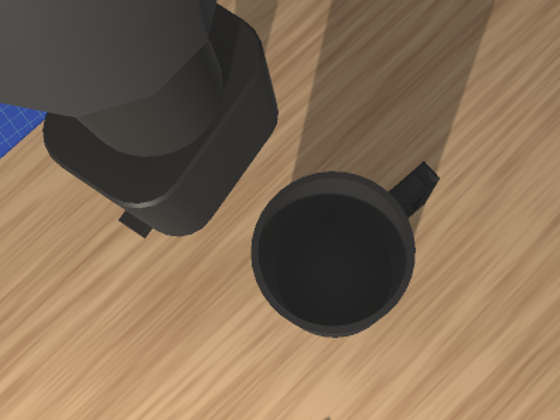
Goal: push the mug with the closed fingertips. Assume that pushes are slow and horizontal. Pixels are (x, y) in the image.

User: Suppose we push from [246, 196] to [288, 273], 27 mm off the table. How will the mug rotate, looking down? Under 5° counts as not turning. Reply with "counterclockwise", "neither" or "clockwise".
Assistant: counterclockwise
